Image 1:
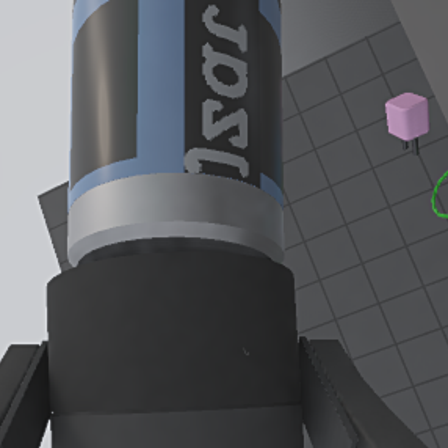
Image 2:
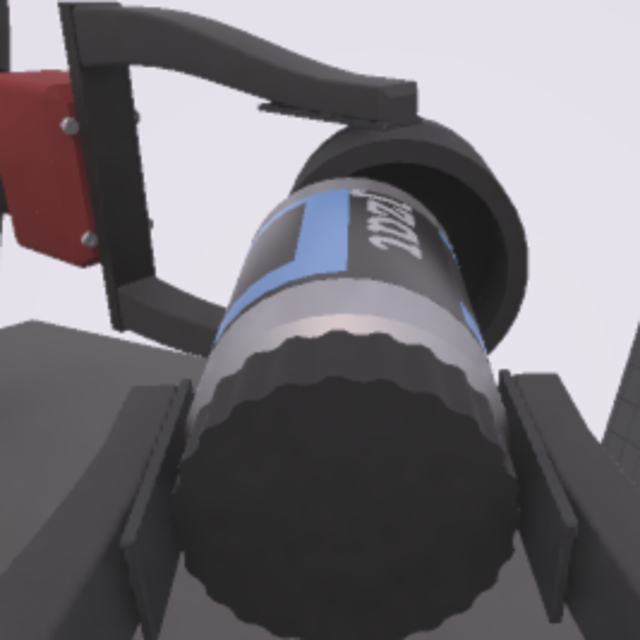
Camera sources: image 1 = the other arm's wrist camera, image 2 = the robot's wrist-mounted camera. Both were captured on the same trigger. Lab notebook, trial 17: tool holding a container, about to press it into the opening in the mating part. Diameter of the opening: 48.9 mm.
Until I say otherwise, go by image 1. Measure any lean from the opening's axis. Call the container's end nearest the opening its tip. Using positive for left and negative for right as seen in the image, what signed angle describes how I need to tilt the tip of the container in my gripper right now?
-3°

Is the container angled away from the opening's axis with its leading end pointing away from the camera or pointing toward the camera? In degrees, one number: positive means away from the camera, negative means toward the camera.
-1

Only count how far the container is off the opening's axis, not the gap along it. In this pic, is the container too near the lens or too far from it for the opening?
Too near

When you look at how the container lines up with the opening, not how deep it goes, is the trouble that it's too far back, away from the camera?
No

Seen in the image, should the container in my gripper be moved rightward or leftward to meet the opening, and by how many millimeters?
Leftward, 1.4 mm

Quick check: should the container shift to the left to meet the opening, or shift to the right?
It should shift to the left.
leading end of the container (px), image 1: (175, 272)
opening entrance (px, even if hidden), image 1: (170, 289)
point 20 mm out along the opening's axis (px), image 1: (166, 208)
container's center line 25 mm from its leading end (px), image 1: (176, 162)
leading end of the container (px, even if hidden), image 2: (351, 282)
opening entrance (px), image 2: (398, 276)
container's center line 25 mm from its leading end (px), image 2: (350, 331)
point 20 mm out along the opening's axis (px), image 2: (401, 308)
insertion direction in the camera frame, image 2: [-0.01, -0.49, 0.87]
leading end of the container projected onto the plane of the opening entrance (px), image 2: (351, 280)
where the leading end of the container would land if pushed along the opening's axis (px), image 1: (176, 278)

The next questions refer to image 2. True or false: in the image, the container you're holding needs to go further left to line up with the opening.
False

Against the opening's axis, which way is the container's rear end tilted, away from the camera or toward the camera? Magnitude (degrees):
3 deg away
